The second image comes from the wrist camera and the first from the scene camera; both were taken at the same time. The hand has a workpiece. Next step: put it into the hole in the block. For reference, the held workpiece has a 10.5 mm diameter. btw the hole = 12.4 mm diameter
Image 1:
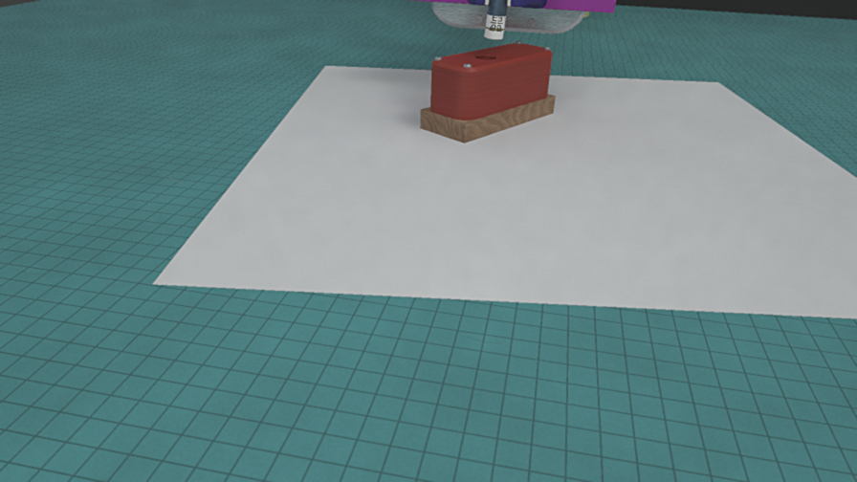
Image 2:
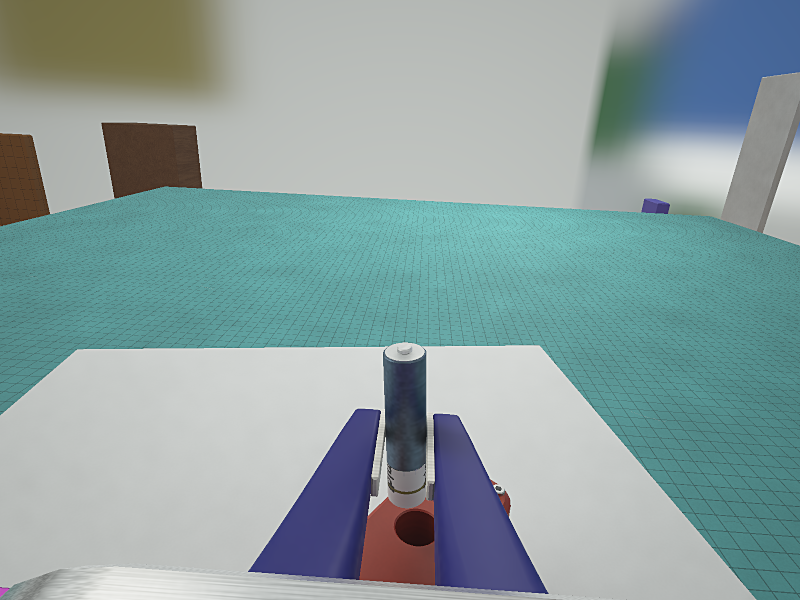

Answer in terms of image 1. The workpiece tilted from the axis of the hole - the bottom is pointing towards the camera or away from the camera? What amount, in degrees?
0°

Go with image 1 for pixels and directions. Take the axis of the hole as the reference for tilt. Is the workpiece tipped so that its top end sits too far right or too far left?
right

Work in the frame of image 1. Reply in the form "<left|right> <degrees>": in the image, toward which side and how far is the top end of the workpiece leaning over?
right 4
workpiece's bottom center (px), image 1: [493, 38]
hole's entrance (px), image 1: [485, 57]
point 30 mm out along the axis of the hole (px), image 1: [490, 2]
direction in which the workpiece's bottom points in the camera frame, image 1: [-0.10, 0.88, 0.47]
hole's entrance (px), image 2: [417, 526]
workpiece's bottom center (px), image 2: [406, 494]
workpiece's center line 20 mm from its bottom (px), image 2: [406, 434]
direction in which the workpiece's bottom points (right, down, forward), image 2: [0.02, 0.93, 0.38]
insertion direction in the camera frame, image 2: [-0.05, 0.93, 0.37]
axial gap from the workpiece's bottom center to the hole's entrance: 11 mm
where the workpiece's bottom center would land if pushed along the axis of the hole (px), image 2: [405, 525]
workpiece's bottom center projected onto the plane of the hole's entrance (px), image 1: [491, 57]

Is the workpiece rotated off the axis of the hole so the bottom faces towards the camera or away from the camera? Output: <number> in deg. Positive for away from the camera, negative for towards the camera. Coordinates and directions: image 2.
+1
